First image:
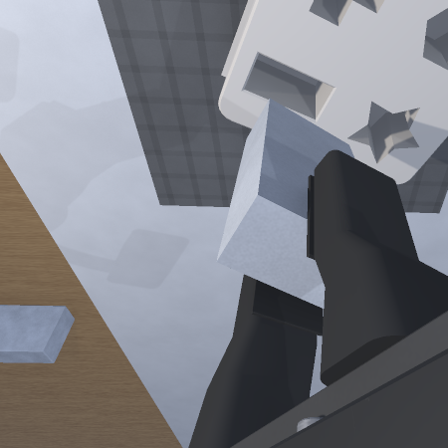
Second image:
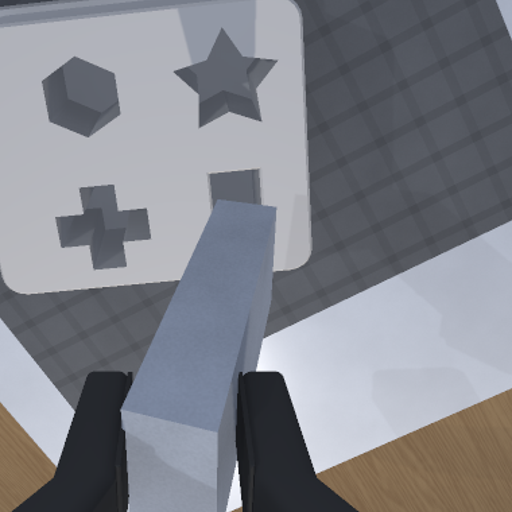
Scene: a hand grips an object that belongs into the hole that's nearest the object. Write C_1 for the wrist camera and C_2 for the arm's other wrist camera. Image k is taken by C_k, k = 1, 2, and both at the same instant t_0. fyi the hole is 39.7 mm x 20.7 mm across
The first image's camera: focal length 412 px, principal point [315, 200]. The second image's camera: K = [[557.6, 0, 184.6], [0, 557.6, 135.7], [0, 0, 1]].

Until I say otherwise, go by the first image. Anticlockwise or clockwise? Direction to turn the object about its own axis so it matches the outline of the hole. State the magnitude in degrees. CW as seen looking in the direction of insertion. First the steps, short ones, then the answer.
Across its tip, its midline runs from [257, 118] to [336, 163]
Matched to the hole, that would run from [255, 123] to [338, 159]
So it's rolled about 6° clockwise
Answer: 6° anticlockwise

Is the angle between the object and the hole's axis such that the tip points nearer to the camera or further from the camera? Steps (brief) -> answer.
If it were straight, the object would be seen about 36° from end-on
It's seen about 19° from end-on
Its tail end leans 36 - 19 = 17° nearer to the camera, so its tip points further from the camera
Answer: further

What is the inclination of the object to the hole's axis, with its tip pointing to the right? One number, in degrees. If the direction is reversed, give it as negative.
-2
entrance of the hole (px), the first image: [288, 89]
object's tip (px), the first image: [298, 141]
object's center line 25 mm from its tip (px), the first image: [300, 164]
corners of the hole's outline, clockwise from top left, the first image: [258, 54], [333, 88], [315, 120], [243, 90]
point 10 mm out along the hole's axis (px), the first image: [287, 99]
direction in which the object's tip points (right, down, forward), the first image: [-0.07, -0.46, 0.89]
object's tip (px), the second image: [245, 251]
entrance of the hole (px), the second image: [238, 215]
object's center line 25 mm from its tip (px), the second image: [230, 297]
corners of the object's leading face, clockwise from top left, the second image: [217, 199], [276, 206], [271, 301], [216, 291]
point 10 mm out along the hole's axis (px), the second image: [240, 226]
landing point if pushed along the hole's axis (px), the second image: [235, 202]
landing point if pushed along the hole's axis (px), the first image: [300, 93]
